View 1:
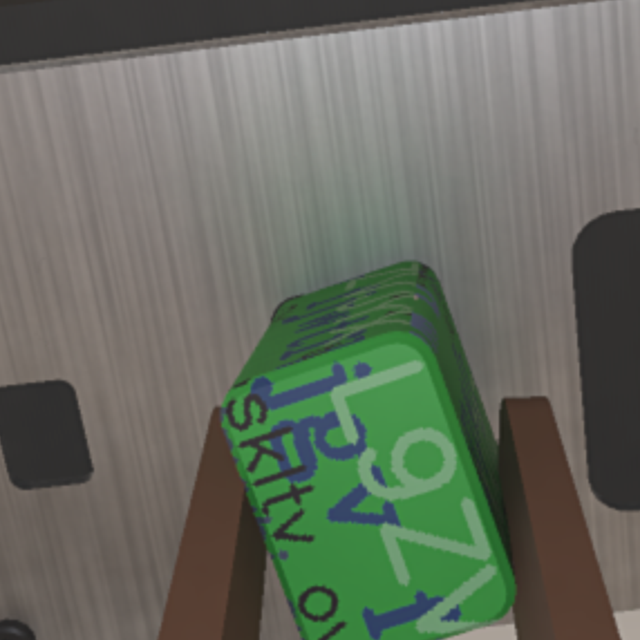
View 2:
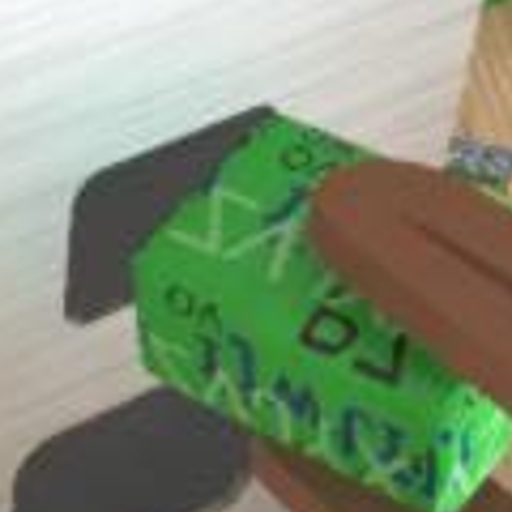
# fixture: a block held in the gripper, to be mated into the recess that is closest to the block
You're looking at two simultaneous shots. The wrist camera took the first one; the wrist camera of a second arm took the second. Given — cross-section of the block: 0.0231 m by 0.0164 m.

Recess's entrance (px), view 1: [370, 397]
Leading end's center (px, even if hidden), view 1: [388, 391]
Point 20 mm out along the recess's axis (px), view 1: [372, 515]
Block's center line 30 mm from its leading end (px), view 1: [368, 500]
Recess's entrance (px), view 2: [171, 216]
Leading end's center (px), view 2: [207, 242]
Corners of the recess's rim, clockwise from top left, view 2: [72, 180], [283, 94], [259, 247], [61, 336]
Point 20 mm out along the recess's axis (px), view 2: [323, 333]
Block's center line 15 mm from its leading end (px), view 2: [350, 306]
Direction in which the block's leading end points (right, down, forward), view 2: [-0.74, -0.43, 0.51]
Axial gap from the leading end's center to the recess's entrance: 2.9 mm
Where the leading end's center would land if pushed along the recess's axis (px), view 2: [187, 226]
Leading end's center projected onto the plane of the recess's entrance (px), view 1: [387, 376]
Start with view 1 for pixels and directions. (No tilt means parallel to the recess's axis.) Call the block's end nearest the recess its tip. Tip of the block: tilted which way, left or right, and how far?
4° to the right
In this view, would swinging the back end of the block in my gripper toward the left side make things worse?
Yes
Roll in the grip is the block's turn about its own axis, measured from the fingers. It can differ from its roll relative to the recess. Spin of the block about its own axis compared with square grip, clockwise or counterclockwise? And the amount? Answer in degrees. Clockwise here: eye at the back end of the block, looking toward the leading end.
Counterclockwise, 18°
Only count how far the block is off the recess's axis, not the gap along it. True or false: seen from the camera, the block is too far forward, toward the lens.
True
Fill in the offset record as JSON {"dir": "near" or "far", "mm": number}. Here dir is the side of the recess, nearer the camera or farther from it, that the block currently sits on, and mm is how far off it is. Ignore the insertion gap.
{"dir": "near", "mm": 2.2}
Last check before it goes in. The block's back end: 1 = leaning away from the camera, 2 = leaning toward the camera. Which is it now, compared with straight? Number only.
2
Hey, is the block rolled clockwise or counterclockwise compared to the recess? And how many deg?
Counterclockwise, 13°
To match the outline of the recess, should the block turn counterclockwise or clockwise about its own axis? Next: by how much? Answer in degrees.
Clockwise, 13°
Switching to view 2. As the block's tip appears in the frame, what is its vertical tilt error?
Tip tilted down
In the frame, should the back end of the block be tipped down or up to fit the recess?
down
